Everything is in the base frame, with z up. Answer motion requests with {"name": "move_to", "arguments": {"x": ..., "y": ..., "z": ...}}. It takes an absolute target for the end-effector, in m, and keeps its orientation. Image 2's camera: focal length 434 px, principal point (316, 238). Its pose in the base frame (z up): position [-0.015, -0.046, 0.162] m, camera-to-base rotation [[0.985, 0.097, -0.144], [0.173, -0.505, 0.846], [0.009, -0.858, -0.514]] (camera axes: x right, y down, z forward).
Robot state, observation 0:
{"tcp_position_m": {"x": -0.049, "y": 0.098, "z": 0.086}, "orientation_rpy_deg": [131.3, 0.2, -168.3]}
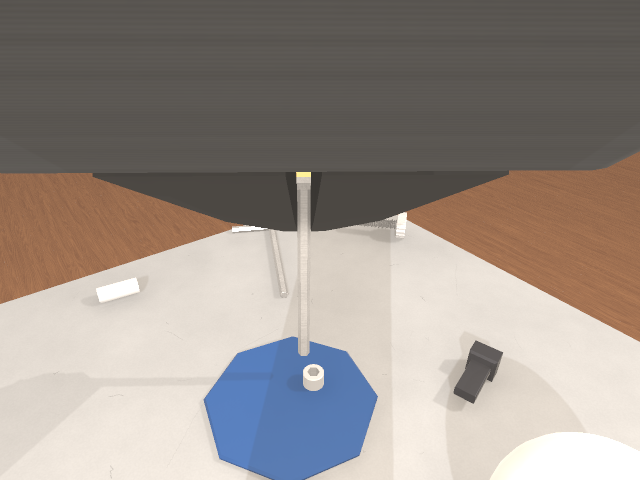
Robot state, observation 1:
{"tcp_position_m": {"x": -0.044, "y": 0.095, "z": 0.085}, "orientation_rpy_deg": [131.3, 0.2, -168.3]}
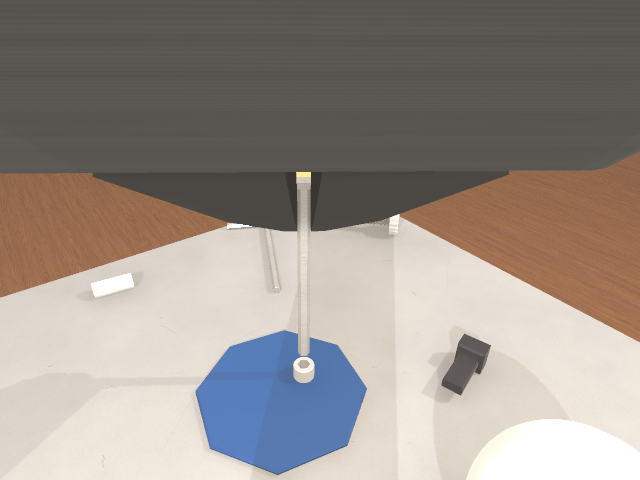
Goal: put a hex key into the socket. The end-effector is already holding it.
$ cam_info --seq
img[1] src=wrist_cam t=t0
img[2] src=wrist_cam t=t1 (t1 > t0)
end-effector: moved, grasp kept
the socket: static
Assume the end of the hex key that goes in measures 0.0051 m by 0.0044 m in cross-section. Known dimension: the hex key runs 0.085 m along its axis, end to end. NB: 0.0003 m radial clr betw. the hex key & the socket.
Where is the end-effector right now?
{"x": -0.044, "y": 0.095, "z": 0.085}

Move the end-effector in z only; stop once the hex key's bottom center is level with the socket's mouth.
{"name": "move_to", "arguments": {"x": -0.044, "y": 0.095, "z": 0.078}}

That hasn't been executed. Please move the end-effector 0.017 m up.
{"name": "move_to", "arguments": {"x": -0.044, "y": 0.095, "z": 0.102}}

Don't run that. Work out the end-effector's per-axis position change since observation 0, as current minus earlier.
{"x": 0.005, "y": -0.003, "z": -0.001}
